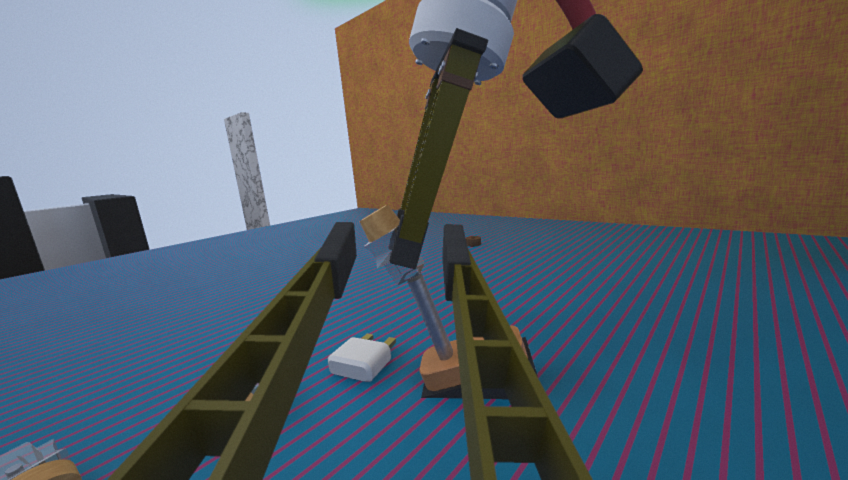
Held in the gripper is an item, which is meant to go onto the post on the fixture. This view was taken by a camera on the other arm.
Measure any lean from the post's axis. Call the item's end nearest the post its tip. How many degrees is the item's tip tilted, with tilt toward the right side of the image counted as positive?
9°

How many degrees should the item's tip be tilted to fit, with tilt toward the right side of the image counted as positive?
-9°

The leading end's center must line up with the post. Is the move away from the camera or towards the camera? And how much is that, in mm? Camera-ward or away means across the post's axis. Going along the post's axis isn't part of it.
Unclear from this view: somewhere between 10.0 mm towards and 1.0 mm away. A closer look or another angle would help.

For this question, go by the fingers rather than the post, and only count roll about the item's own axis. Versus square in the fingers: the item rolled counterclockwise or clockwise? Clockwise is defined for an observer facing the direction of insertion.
Clockwise

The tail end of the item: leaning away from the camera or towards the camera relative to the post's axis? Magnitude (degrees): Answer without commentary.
Away, 2°

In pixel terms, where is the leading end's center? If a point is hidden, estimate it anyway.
(411, 274)

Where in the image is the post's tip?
(414, 278)

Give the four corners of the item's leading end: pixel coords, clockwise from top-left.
(403, 273), (425, 262), (420, 274), (396, 286)

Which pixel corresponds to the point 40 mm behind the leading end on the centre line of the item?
(379, 222)

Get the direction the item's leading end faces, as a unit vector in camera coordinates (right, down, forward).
[0.50, 0.85, 0.16]

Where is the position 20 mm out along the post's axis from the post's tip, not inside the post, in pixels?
(403, 250)

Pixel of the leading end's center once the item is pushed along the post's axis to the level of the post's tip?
(413, 277)

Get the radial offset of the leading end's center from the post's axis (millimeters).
2.4 mm
